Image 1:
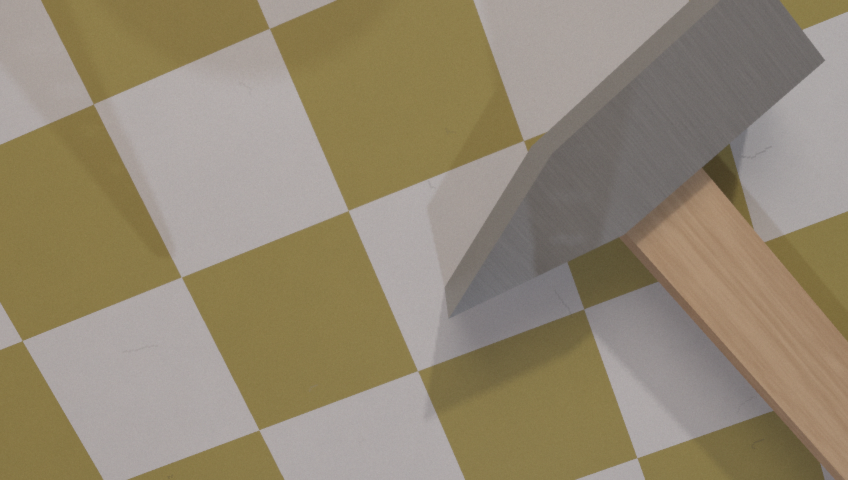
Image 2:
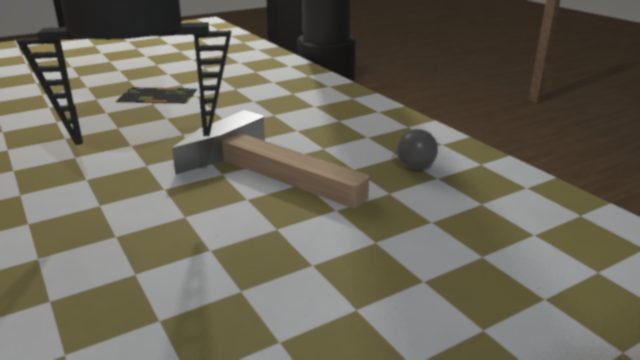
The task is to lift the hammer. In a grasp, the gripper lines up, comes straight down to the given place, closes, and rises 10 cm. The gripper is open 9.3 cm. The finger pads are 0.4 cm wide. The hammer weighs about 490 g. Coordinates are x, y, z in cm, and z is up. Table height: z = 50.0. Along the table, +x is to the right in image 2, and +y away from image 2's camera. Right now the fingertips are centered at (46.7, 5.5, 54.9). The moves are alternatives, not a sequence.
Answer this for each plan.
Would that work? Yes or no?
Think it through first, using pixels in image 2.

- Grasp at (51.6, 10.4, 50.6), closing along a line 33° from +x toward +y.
Open fingertips: (171, 174) and (266, 149)
Their height above the table: 0.6 cm
Way in: clear.
The fingers overlap it by 1.4 cm from their tips.
Width at the pads: 2.3 cm
Once gripped, the pads press on it head-on.
Weight: about 490 g
Center of mass: (230, 141), 2.2 cm horizontally from the middle of where it's gripped
The pads can hold that.
Answer: Yes

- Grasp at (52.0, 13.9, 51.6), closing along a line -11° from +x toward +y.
Open fingertips: (183, 132) and (276, 139)
Their height above the table: 1.6 cm
Way in: clear.
The fingers overlap it by 1.1 cm from their tips.
Width at the pads: 3.1 cm
Once gripped, the pads press on it about 25° from head-on.
Weight: about 490 g
Center of mass: (230, 141), 0.5 cm horizontally from the middle of where it's gripped
The pads can hold that.
Answer: Yes
